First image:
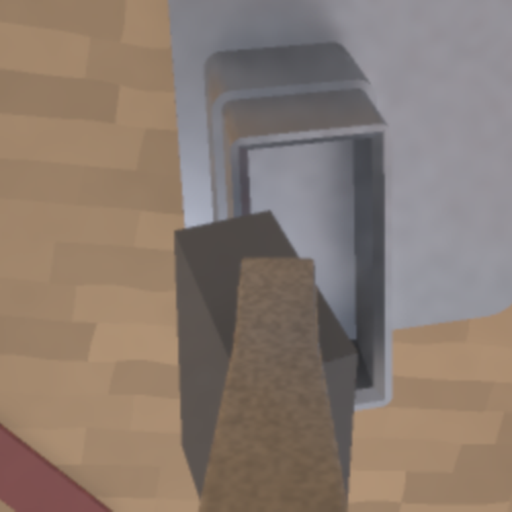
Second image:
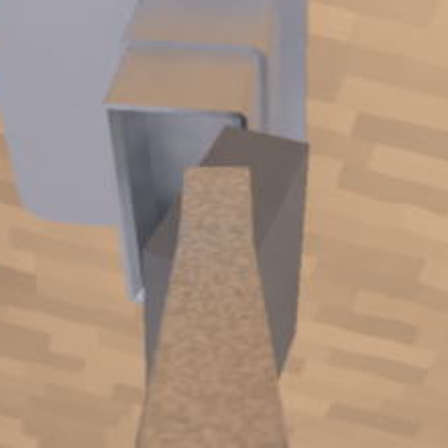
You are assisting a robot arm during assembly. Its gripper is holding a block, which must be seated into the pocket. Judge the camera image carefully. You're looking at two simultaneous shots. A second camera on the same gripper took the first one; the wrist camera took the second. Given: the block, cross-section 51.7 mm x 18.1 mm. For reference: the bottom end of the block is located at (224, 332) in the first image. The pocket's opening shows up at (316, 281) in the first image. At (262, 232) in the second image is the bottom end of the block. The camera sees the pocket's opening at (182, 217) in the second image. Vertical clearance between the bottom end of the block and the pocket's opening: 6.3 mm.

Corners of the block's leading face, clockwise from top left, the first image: (173, 230), (270, 209), (267, 419), (181, 445)
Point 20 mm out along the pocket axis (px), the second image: (162, 292)
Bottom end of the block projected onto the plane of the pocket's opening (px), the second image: (265, 210)
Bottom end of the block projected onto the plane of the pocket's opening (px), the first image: (221, 313)

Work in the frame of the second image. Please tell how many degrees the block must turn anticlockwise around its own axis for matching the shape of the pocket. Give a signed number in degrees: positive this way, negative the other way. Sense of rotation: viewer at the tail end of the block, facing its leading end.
1

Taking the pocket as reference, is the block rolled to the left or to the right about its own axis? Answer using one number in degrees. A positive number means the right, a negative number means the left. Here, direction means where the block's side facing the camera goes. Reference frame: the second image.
1

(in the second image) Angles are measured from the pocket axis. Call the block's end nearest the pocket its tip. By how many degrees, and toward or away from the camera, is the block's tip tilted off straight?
6 degrees, away from the camera.

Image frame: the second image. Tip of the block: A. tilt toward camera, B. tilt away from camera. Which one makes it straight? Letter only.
A

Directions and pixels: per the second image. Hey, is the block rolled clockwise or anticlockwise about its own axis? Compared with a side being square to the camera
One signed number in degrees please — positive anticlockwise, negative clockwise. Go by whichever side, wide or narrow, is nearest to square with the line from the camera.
17

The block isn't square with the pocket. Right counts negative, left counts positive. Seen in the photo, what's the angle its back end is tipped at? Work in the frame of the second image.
13°

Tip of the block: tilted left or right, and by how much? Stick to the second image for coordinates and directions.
Right by 13°

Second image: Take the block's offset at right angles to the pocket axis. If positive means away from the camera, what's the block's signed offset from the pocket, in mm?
-7.7 mm

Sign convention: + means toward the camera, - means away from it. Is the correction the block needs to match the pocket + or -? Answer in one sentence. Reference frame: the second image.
The correction is -.
